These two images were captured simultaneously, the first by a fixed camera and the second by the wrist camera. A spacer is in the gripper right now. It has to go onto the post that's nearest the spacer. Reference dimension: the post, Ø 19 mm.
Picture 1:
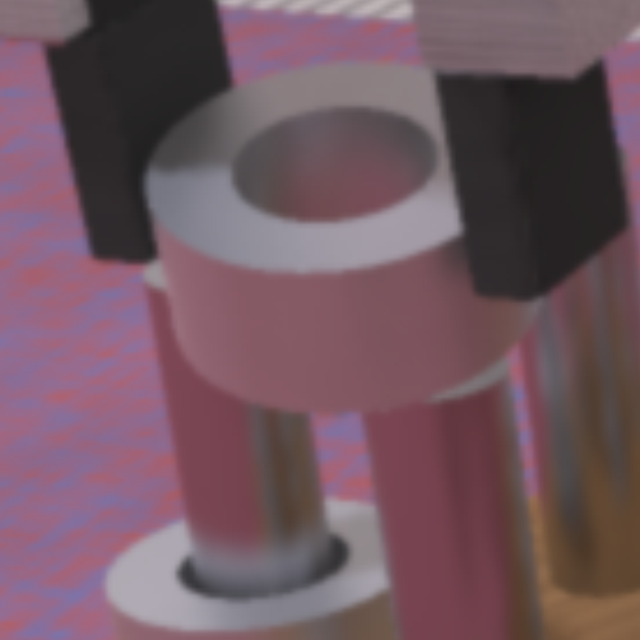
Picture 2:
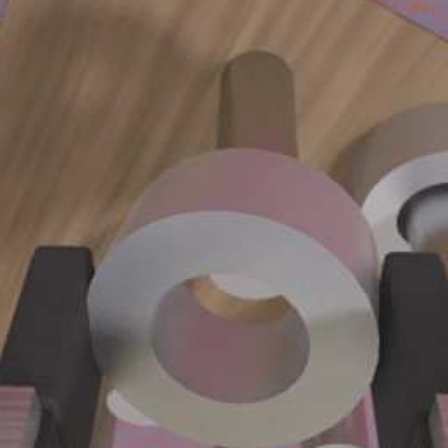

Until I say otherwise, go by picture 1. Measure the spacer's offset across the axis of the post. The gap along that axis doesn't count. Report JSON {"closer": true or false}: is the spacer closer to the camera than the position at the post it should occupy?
{"closer": true}

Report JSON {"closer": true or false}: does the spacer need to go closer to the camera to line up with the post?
{"closer": false}

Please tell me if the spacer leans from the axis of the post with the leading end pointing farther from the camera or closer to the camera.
Farther

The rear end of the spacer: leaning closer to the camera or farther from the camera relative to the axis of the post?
Closer

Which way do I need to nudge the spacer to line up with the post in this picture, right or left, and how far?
Right, 7.6 mm

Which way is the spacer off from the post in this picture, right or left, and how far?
Left, 7.6 mm

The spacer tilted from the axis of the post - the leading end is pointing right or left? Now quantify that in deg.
1° right
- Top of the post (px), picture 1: [433, 372]
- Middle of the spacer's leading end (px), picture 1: [360, 305]
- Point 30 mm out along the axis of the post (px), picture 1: [401, 147]
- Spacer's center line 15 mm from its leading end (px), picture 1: [342, 203]
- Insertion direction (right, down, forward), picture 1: [0.03, 0.90, 0.43]
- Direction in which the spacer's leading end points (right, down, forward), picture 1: [-0.02, 0.76, 0.65]
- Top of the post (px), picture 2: [255, 267]
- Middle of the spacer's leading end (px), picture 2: [248, 267]
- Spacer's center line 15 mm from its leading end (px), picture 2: [234, 319]
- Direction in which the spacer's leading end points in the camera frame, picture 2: [0.15, -0.56, 0.82]
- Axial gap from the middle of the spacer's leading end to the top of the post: 15.3 mm
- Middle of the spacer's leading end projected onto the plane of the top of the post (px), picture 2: [249, 207]
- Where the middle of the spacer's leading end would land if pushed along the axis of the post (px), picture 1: [377, 420]
